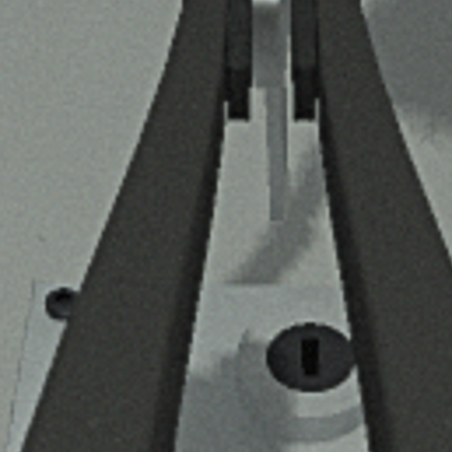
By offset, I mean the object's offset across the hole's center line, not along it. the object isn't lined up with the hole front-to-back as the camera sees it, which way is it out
back, away from the camera
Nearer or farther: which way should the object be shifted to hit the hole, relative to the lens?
Nearer
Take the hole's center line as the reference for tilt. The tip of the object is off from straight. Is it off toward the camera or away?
away
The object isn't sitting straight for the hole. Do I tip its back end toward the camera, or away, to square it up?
Away
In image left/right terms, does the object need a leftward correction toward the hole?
No
